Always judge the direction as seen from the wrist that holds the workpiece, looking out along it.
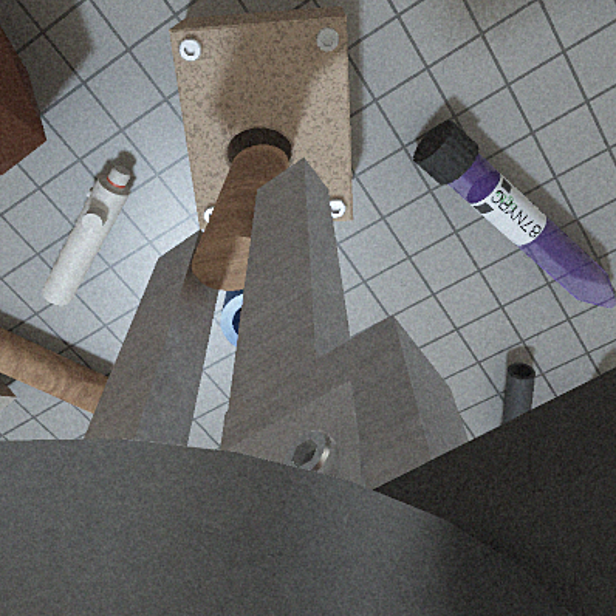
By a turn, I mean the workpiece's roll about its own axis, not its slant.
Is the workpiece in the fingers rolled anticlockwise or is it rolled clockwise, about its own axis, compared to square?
Clockwise

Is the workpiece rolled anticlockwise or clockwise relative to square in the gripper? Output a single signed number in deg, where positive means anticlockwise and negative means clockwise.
-21.1
